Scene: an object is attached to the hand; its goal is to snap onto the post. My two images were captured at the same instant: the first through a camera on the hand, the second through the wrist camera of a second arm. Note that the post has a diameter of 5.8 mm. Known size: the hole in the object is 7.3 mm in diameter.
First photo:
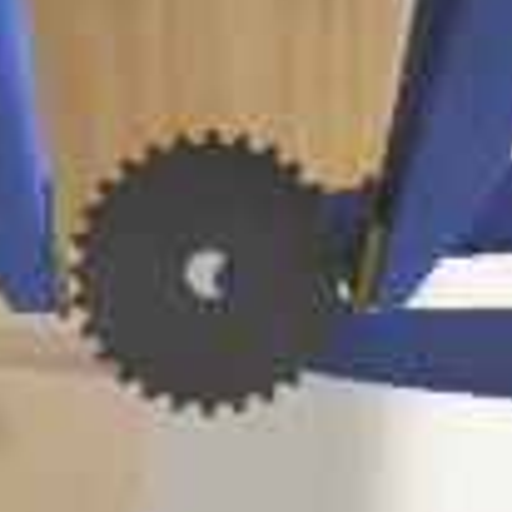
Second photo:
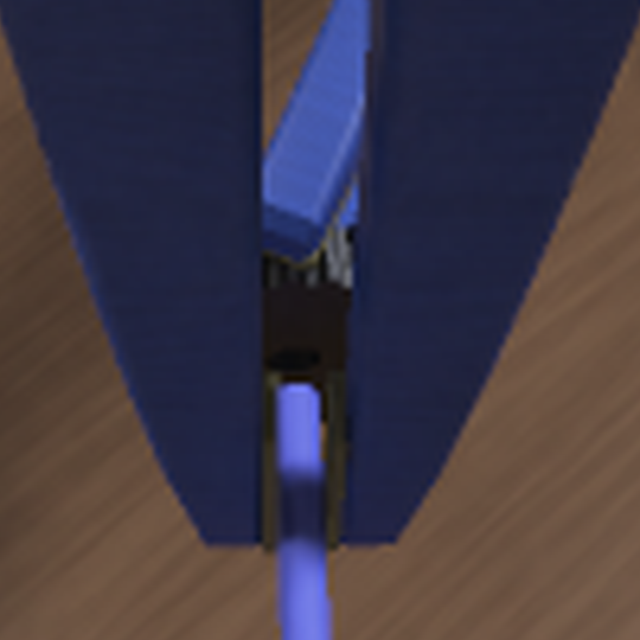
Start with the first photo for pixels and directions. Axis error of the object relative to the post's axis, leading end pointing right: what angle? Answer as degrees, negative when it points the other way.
-8
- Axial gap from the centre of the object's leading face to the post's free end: 7.6 mm
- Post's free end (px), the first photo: [229, 278]
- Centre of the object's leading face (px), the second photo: [294, 360]

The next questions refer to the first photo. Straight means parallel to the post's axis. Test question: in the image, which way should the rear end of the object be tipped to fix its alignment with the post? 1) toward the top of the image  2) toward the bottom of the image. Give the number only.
1

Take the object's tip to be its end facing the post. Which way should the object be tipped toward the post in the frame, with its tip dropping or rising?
dropping
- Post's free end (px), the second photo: [295, 397]
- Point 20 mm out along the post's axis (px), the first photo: [218, 266]

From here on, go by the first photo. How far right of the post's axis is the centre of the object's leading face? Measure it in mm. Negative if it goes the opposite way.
-2.8
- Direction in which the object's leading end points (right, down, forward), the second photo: [0.09, 0.93, -0.34]
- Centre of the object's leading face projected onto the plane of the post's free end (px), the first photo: [213, 278]
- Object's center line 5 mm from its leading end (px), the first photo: [209, 273]
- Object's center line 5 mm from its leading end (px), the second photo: [290, 326]
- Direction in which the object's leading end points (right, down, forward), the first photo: [0.00, 0.02, 1.00]
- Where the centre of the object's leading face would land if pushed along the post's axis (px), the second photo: [296, 408]
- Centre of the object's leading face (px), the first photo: [208, 274]

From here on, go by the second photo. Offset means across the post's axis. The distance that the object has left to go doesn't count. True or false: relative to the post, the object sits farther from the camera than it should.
True

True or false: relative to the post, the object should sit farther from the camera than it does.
False

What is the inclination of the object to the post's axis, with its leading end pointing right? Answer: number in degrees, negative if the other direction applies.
+4
